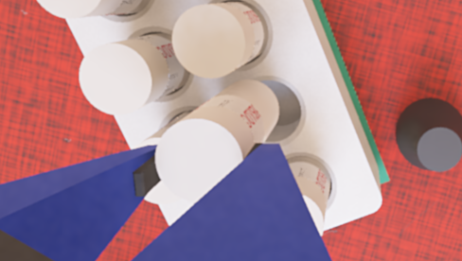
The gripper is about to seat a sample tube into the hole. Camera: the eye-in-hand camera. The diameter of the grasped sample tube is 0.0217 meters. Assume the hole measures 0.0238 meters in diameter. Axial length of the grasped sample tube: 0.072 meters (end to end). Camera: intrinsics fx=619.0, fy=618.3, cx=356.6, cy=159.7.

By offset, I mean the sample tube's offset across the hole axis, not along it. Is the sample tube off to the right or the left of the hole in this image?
The left
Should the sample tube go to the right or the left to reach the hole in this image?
The right
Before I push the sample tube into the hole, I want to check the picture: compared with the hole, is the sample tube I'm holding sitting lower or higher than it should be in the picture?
higher
